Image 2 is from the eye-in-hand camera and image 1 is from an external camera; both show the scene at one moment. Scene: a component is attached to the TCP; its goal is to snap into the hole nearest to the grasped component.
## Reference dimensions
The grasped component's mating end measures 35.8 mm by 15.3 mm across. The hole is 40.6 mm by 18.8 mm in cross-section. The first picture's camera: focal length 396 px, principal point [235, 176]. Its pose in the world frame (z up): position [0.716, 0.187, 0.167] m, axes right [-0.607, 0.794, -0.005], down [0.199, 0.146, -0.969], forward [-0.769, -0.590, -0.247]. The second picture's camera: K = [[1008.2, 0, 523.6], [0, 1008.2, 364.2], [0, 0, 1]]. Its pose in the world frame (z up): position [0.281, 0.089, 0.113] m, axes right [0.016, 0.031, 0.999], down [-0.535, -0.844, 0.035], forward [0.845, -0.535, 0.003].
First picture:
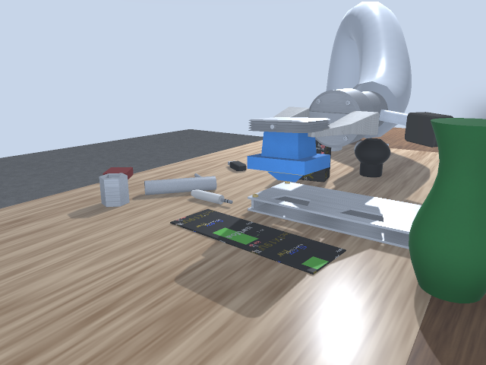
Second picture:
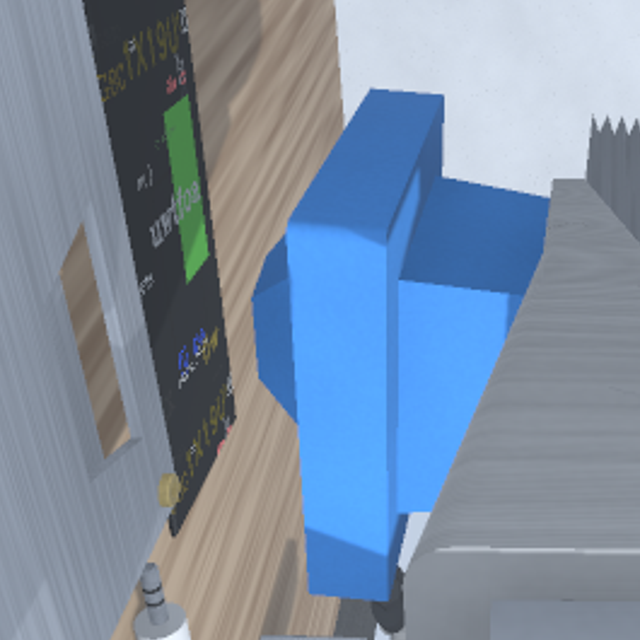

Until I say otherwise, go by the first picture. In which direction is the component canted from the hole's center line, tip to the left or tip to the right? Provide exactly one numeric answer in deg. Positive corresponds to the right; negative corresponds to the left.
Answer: 1

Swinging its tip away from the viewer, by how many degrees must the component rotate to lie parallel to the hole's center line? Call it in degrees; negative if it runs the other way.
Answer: 3

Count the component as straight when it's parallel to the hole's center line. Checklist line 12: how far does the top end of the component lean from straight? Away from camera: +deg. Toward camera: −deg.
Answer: 3°

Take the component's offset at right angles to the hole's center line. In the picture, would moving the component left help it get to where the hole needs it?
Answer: No

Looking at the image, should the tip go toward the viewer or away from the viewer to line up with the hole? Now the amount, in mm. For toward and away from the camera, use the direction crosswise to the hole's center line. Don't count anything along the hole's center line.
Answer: Away, 9.2 mm
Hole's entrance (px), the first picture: [292, 199]
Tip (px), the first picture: [288, 180]
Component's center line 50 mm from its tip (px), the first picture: [289, 125]
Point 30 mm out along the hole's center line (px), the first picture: [293, 168]
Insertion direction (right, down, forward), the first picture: [0.00, 0.97, 0.25]
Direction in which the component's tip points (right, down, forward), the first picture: [0.01, 0.98, 0.19]
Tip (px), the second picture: [262, 325]
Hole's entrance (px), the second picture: [95, 361]
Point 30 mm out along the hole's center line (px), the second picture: [311, 368]
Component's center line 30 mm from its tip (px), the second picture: [465, 343]
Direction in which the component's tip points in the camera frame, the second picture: [-1.00, -0.09, 0.01]
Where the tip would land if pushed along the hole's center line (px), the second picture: [120, 320]
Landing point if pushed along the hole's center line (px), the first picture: [287, 202]

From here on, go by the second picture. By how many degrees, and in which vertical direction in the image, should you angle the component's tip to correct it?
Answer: 3° down
